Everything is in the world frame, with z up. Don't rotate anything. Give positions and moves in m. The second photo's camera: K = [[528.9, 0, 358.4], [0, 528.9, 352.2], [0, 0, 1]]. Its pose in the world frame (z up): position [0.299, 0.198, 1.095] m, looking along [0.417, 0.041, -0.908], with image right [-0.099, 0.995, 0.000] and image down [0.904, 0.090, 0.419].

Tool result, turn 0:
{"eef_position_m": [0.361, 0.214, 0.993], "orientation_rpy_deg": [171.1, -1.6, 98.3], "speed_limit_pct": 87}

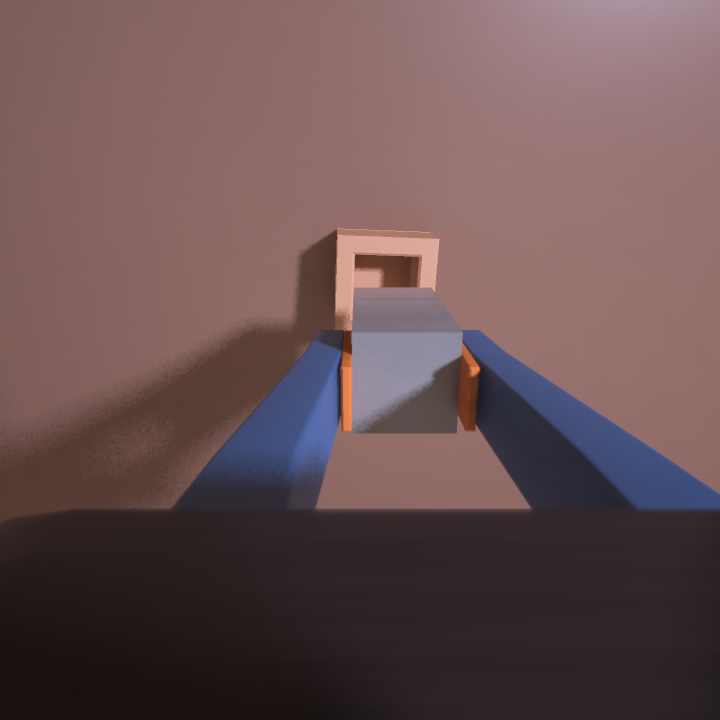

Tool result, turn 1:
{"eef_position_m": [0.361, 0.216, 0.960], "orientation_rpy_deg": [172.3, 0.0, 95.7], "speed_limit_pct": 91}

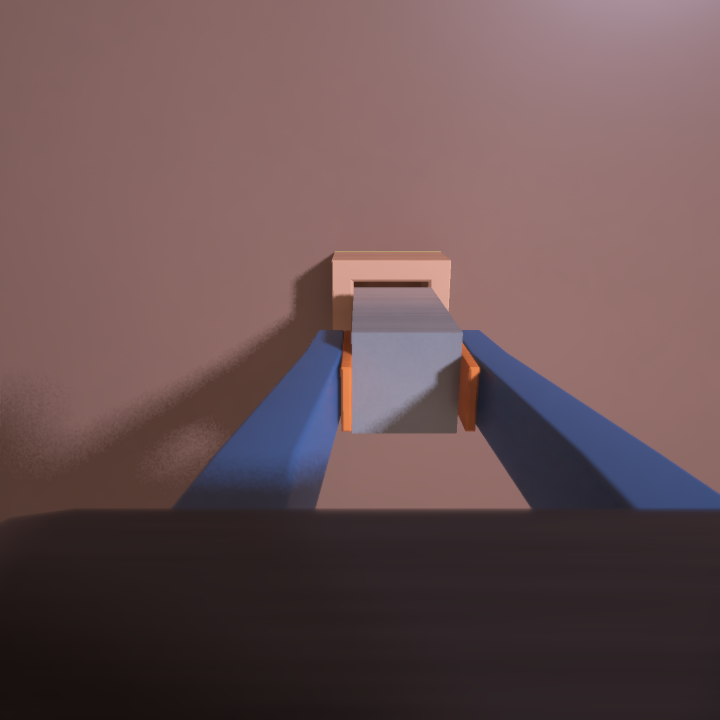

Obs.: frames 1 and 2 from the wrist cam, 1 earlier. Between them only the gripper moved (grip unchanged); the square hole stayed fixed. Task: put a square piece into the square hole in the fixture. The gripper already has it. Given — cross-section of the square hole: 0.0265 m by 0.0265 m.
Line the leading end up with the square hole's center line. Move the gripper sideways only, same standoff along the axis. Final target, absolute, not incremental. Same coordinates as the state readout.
[0.361, 0.216, 0.960]
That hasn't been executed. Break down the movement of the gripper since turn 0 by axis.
[0.000, 0.002, -0.033]
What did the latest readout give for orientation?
[172.3, 0.0, 95.7]
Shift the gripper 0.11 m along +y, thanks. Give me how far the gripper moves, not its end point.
[0.000, 0.110, 0.000]
